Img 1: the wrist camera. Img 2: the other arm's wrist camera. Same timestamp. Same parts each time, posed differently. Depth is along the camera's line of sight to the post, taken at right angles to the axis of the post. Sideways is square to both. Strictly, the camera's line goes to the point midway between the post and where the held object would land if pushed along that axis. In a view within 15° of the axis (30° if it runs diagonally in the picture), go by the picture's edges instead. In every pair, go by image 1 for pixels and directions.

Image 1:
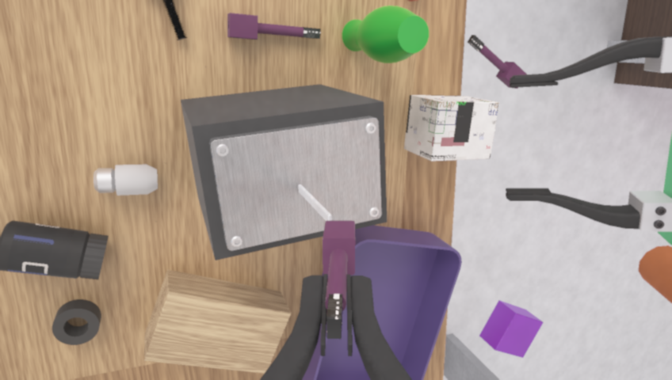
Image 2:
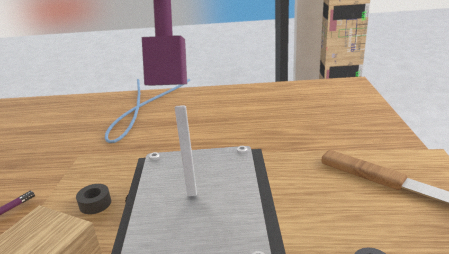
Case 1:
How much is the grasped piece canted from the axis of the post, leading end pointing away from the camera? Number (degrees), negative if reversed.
+15.5
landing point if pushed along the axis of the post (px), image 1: (331, 228)
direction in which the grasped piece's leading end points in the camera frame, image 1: [0.04, -0.31, 0.95]

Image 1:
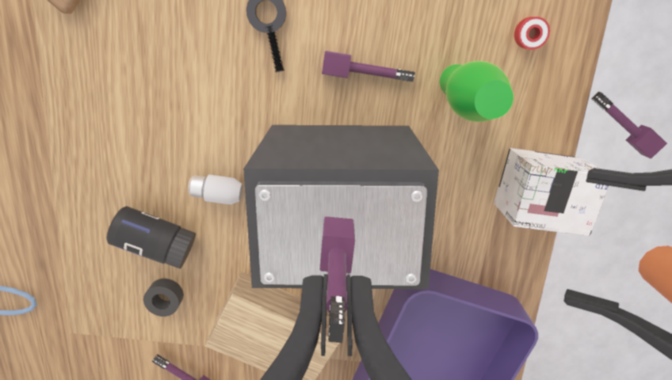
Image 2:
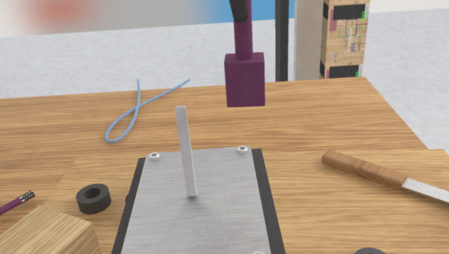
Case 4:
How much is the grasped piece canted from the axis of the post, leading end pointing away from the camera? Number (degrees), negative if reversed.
0.0
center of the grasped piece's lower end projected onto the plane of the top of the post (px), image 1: (337, 233)
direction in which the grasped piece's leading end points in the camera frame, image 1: [0.01, -0.35, 0.94]

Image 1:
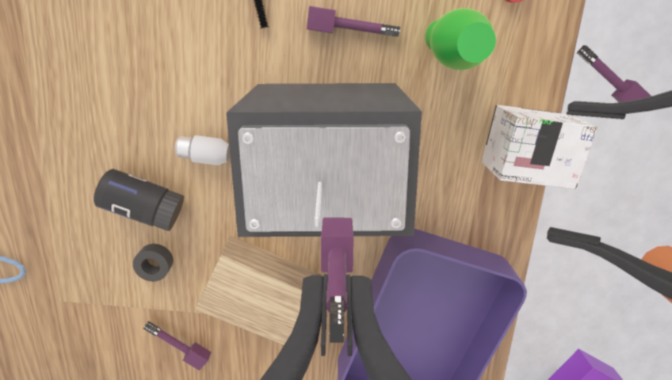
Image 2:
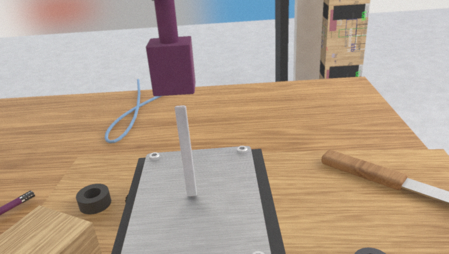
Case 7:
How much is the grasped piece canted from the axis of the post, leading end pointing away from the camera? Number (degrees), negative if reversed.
+0.6
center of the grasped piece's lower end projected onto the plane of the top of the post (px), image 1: (337, 222)
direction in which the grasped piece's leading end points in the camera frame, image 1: [0.01, -0.35, 0.94]

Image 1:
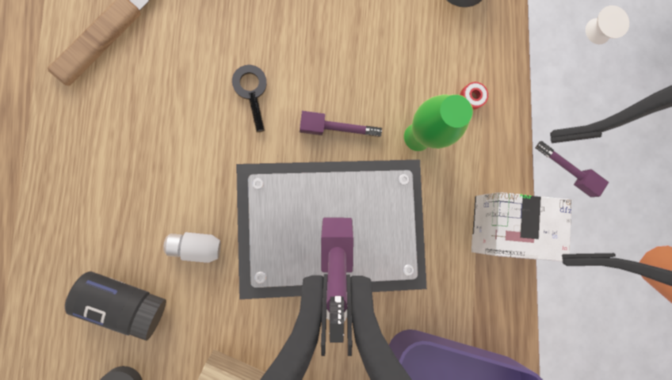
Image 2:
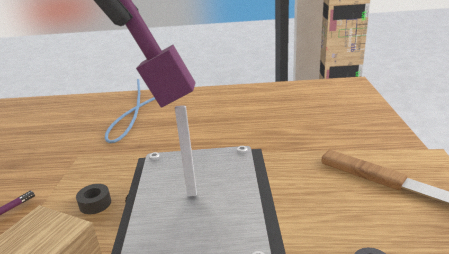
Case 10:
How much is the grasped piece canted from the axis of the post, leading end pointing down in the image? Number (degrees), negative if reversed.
-24.7
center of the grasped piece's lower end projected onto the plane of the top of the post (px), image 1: (336, 233)
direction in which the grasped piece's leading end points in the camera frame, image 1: [0.01, -0.35, 0.94]

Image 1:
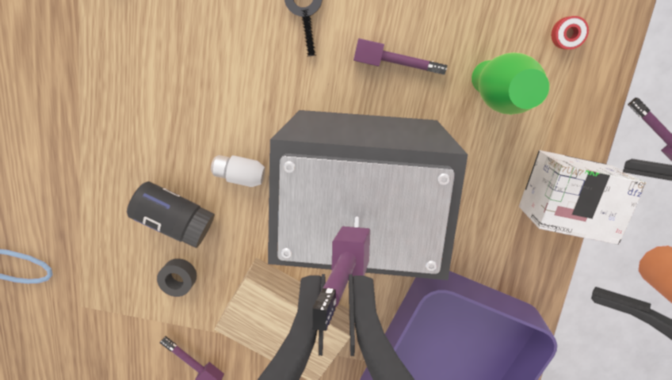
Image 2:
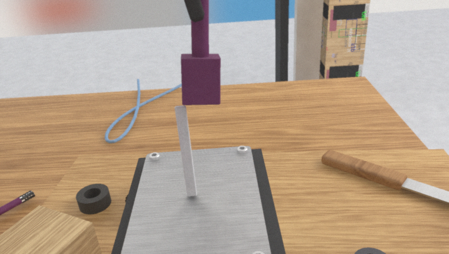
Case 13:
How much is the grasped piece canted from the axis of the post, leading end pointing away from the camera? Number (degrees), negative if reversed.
+4.8
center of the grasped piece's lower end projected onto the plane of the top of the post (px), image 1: (355, 242)
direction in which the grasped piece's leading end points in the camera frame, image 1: [0.20, -0.22, 0.96]

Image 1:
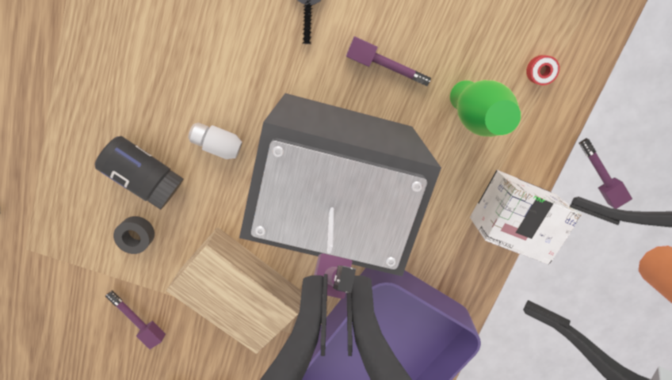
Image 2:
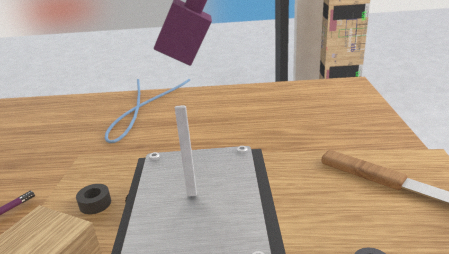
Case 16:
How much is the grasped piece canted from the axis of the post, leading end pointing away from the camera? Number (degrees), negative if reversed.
+30.0
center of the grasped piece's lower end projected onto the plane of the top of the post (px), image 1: (330, 249)
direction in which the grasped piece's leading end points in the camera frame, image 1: [-0.09, 0.16, 0.98]
